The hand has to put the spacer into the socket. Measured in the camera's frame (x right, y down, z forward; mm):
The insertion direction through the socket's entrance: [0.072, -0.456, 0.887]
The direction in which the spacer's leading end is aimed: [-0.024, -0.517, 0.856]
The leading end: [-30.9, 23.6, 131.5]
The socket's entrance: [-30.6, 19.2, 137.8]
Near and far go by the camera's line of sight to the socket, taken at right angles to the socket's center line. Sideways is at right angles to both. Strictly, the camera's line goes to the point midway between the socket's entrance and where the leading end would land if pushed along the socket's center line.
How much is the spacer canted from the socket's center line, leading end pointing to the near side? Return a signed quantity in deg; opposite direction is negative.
1.1

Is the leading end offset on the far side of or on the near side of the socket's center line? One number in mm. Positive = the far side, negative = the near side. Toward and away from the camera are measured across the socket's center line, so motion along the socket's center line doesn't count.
0.9

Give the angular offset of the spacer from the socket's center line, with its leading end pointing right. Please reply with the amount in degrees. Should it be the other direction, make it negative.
-6.7

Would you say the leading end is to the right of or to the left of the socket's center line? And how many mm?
0.7 mm right
